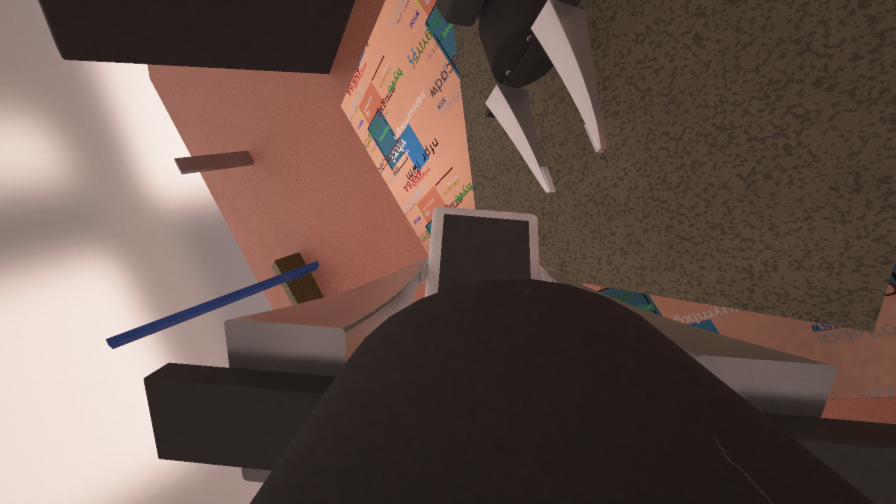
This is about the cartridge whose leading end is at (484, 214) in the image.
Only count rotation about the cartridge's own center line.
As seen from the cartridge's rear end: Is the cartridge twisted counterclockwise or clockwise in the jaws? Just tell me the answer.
Clockwise
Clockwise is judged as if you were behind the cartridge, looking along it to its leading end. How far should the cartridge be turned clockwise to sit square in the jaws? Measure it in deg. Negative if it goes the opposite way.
-5
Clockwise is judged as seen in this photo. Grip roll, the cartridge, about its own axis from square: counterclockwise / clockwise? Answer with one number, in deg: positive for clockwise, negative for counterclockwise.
5
